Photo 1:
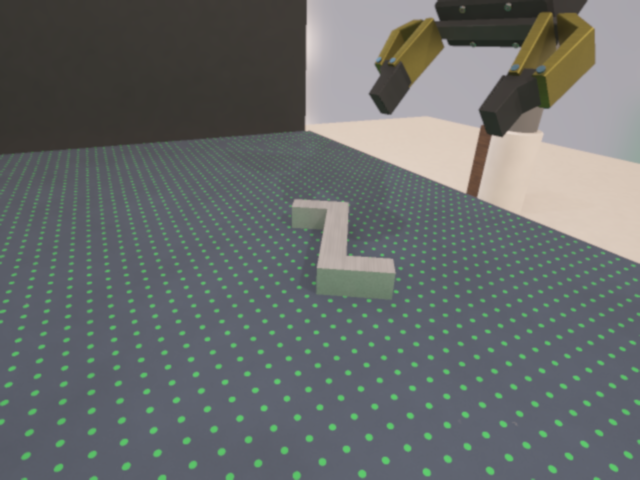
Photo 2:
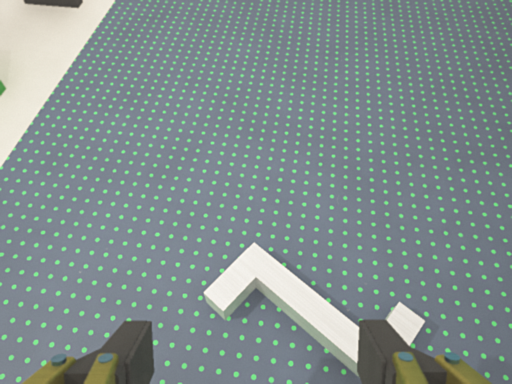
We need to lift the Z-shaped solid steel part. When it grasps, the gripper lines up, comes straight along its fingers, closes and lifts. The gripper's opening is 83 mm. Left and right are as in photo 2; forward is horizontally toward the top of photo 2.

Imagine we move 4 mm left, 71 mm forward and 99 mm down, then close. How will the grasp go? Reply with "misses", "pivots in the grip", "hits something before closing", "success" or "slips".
hits something before closing

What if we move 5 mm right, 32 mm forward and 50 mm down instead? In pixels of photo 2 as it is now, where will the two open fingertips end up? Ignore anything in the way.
(190, 308) and (338, 307)

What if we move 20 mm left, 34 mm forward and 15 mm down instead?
(130, 280) and (299, 280)

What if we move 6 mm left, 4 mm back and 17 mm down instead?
(147, 365) and (337, 364)

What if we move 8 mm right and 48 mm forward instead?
(185, 240) and (358, 239)
